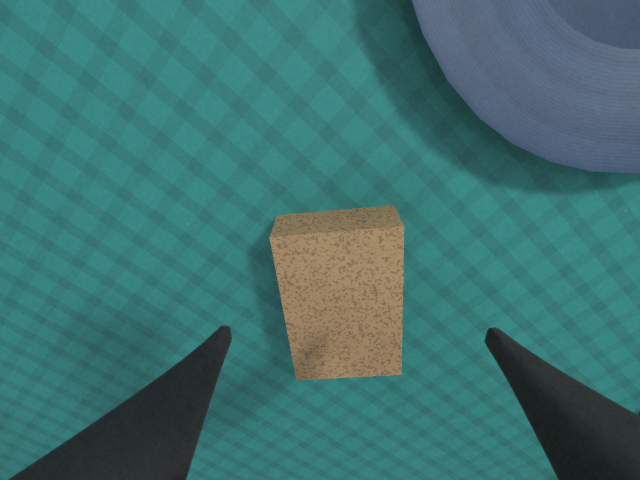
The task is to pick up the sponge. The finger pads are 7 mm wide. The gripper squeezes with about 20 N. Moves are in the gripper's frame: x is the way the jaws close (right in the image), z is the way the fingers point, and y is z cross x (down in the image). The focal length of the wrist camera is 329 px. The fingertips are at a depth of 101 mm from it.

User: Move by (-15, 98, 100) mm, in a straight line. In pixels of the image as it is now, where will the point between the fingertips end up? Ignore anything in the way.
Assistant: (317, 339)

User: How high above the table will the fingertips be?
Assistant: 2 mm

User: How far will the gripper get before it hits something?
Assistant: About 103 mm

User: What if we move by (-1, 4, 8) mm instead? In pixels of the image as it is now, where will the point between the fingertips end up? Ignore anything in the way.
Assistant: (353, 325)

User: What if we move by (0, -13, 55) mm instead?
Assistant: (348, 222)
